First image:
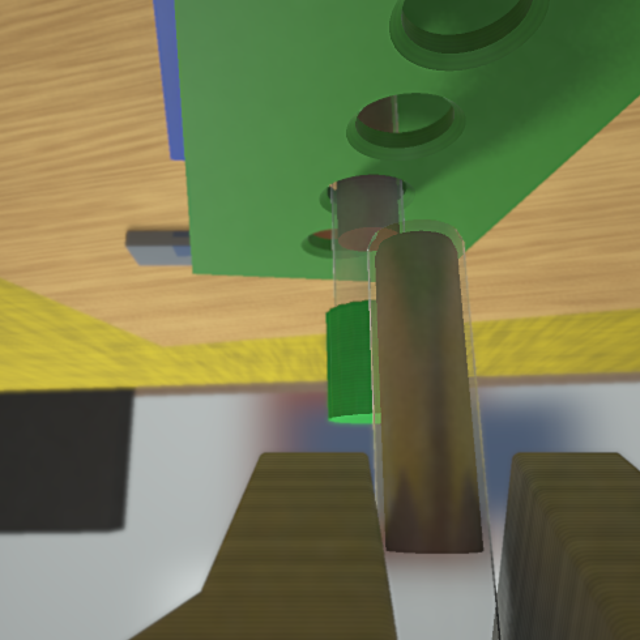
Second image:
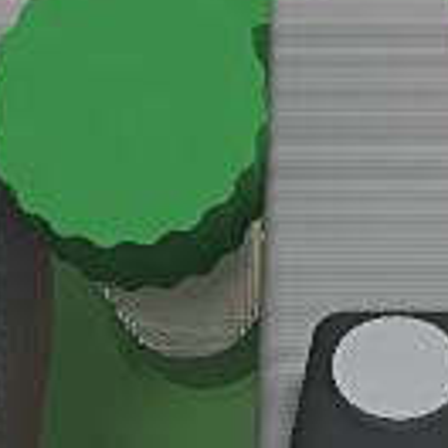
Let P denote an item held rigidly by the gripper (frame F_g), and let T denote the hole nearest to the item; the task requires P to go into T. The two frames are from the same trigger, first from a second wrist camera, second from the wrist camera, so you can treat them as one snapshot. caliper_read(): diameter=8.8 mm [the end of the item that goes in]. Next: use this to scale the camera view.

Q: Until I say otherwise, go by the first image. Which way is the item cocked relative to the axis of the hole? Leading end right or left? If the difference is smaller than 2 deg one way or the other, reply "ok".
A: ok
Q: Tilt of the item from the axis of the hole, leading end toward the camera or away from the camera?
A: away
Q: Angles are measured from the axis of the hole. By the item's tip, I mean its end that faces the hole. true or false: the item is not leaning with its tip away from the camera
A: false
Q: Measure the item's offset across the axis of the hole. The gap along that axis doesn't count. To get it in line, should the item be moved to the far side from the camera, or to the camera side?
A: To the far side from the camera, 1 mm.
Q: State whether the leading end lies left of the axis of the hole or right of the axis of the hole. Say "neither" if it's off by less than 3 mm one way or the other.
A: neither
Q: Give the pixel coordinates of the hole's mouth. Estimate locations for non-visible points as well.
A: (405,130)
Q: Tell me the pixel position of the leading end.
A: (414,239)
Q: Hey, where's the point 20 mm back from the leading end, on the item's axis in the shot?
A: (428,463)
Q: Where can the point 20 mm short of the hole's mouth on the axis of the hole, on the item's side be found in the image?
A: (419,324)
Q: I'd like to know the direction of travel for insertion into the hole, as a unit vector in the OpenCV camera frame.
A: [-0.02, -0.96, 0.30]
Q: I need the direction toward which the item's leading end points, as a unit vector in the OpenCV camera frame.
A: [0.00, -0.94, 0.33]
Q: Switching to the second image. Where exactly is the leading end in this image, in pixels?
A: (190,278)
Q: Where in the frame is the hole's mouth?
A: (205,302)
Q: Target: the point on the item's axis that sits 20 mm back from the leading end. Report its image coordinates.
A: (169,220)
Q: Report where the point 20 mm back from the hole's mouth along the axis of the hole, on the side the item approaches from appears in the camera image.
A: (181,237)
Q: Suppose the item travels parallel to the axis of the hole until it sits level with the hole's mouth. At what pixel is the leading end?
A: (204,315)
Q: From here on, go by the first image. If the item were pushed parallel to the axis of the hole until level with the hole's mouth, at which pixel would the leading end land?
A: (406,125)
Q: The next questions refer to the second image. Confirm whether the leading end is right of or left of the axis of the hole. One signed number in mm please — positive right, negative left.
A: 0
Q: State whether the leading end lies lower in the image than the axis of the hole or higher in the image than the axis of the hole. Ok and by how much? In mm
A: 1 mm lower
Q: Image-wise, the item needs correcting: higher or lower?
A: Higher
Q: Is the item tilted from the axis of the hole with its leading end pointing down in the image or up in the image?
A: up
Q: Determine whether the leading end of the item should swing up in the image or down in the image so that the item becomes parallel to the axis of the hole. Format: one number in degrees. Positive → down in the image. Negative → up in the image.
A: 2
